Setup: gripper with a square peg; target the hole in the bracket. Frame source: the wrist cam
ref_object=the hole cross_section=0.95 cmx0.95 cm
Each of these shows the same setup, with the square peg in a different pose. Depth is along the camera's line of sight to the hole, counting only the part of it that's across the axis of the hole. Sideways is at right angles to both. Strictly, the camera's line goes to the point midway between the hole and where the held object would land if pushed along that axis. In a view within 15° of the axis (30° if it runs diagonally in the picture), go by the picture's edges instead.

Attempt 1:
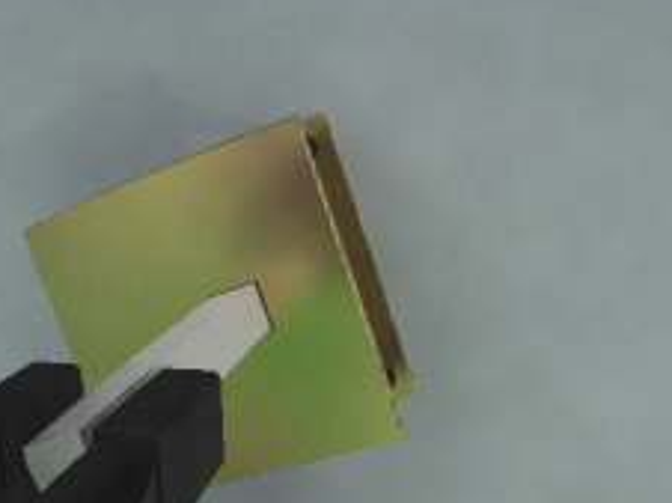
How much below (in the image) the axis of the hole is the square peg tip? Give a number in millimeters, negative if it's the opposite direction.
-0.1
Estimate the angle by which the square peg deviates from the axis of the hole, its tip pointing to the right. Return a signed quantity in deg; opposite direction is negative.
0
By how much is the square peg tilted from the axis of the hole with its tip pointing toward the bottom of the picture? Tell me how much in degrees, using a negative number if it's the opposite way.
0

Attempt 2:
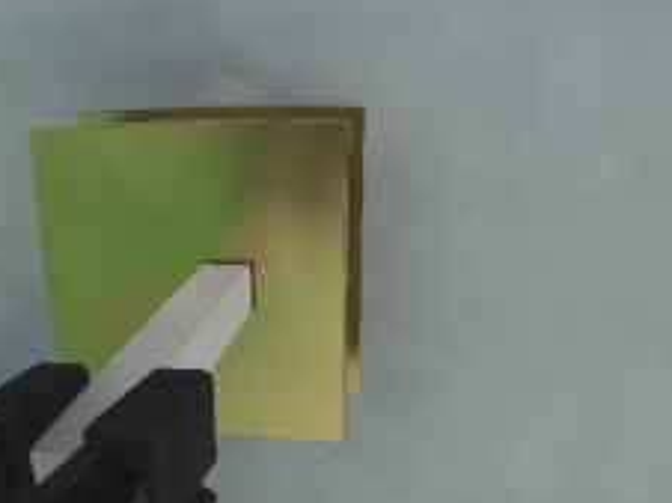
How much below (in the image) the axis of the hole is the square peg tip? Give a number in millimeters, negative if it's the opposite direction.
0.0
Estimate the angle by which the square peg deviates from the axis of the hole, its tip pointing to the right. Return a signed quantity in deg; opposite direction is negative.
0
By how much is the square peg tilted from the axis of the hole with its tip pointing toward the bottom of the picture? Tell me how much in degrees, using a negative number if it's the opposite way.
0

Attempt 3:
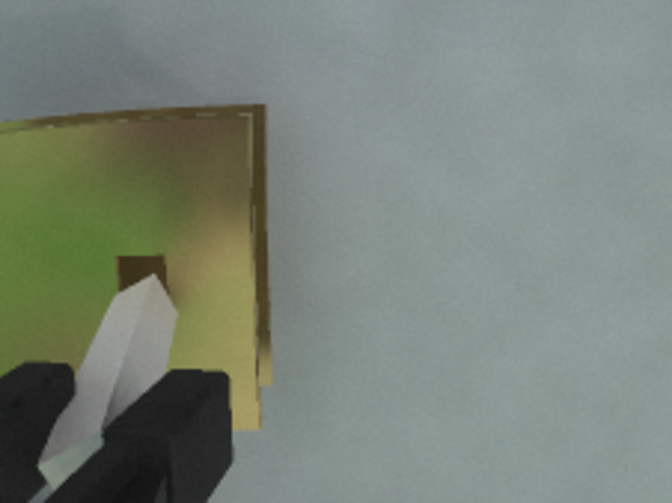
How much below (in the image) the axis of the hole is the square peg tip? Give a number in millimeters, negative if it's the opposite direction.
3.6
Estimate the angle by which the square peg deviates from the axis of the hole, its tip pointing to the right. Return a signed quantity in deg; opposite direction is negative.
-9
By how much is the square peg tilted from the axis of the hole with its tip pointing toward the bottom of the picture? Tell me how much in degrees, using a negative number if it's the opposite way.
2

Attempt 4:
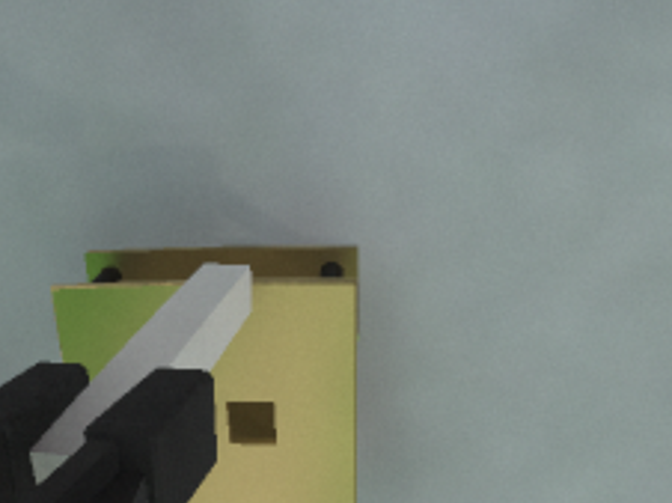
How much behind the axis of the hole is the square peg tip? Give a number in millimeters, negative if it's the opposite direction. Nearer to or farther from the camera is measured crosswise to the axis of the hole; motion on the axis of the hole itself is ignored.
-27.5
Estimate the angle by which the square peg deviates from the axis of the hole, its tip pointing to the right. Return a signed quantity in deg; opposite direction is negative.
7

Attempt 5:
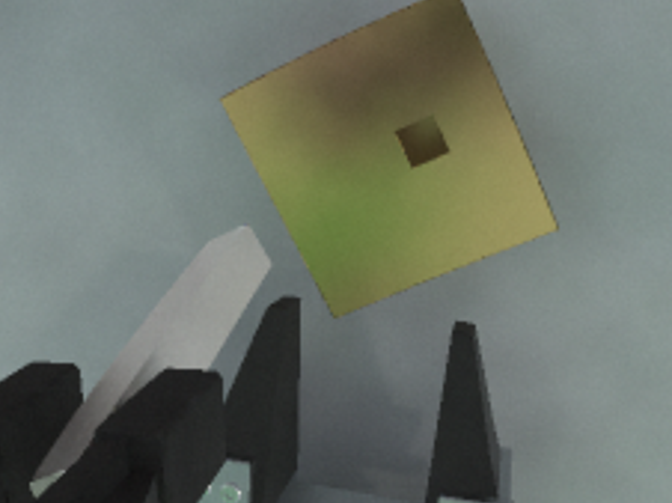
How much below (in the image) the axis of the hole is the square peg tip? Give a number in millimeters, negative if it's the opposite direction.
10.9
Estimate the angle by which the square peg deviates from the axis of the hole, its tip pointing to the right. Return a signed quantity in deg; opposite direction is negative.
3
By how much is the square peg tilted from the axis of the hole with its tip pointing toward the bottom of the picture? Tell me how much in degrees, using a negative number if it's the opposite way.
-8

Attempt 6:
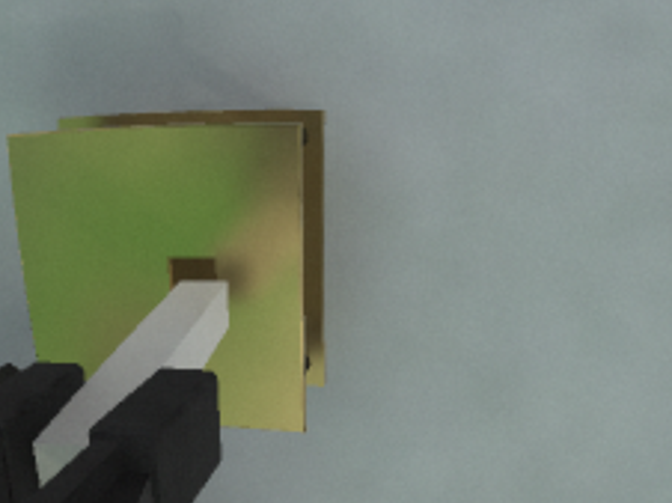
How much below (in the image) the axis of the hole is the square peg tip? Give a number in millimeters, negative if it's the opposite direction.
2.0
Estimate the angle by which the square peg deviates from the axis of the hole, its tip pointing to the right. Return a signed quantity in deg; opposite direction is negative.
-5
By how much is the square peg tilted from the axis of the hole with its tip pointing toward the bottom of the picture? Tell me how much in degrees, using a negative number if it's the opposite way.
3

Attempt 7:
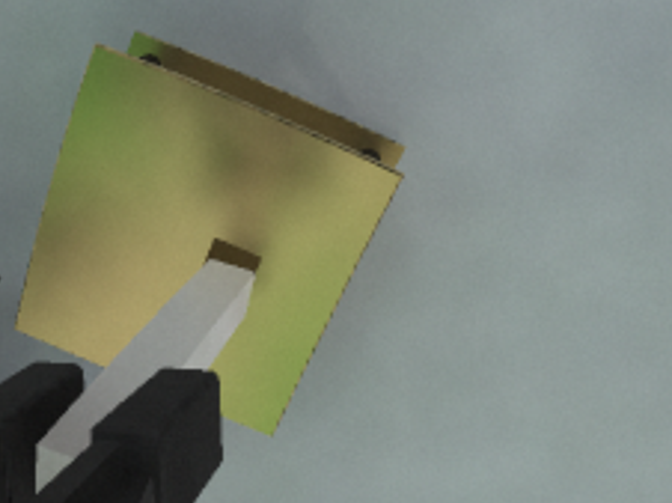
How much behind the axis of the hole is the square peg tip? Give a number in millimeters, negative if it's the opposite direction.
0.5
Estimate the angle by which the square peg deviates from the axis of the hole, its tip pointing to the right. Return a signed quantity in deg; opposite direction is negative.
5
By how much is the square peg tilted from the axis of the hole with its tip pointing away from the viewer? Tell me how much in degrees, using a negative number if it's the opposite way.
1
